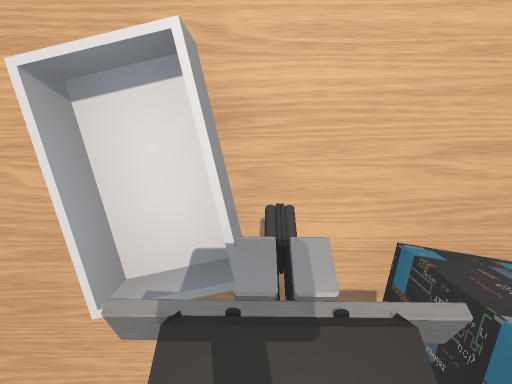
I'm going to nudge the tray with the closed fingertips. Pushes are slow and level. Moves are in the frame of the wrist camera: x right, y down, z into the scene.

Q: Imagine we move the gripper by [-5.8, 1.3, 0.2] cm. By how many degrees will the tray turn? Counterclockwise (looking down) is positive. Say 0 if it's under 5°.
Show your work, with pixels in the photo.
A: The push goes from [278, 218] to [152, 245].
In the photo, it goes mostly left.
The center of mass is at [149, 173]. Projected to the push's height, it's at [136, 178].
The push's line passes below the center of mass.
Pushing left, below the center of mass, turns it clockwise.
Answer: -35
